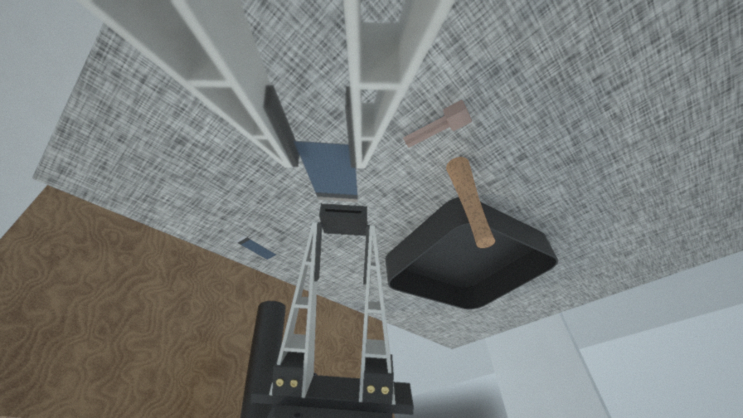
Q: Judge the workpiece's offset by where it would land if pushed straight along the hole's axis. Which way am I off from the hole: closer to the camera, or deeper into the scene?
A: Closer to the camera.
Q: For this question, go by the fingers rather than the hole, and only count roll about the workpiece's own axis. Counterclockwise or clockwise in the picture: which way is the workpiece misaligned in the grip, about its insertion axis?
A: clockwise
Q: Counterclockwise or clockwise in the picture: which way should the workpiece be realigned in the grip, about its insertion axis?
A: counterclockwise
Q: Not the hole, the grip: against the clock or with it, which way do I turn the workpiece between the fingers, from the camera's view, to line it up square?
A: against
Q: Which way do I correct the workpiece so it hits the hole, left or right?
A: right
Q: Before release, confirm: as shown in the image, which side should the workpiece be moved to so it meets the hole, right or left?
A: Right
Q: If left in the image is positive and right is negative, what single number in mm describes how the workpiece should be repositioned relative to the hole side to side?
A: -1.8 mm
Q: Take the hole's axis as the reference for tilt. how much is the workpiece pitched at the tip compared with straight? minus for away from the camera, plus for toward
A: -12°
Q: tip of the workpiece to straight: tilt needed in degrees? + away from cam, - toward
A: -12°
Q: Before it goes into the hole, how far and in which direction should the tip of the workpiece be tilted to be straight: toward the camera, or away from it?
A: 12° toward the camera
